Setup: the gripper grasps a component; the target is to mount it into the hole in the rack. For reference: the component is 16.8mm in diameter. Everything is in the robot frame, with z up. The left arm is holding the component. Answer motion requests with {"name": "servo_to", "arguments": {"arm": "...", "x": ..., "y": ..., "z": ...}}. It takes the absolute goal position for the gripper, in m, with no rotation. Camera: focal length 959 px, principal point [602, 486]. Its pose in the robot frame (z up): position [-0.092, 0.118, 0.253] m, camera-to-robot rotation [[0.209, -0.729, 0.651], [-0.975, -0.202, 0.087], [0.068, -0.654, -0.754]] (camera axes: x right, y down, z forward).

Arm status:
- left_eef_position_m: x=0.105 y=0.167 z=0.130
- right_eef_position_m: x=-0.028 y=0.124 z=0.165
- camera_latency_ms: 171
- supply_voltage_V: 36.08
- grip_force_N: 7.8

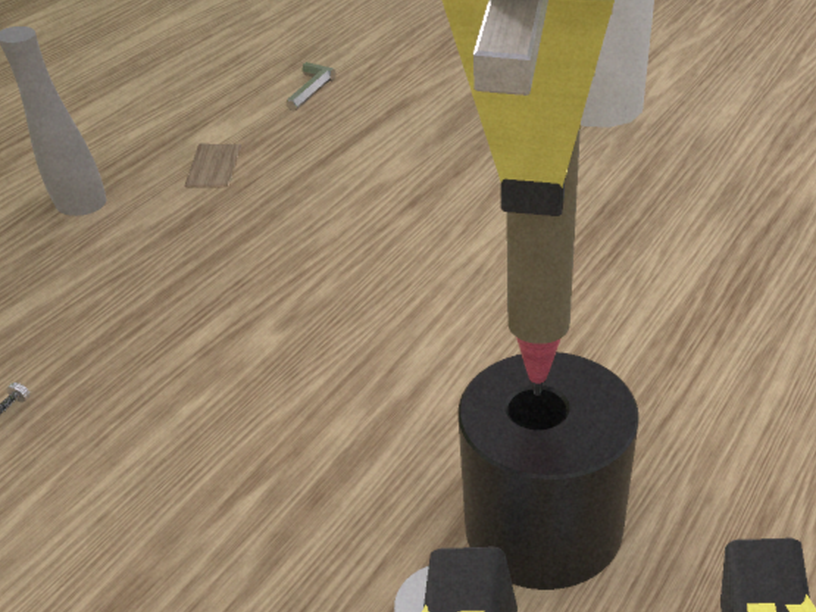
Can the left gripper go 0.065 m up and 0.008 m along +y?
{"name": "servo_to", "arguments": {"arm": "left", "x": 0.105, "y": 0.175, "z": 0.195}}
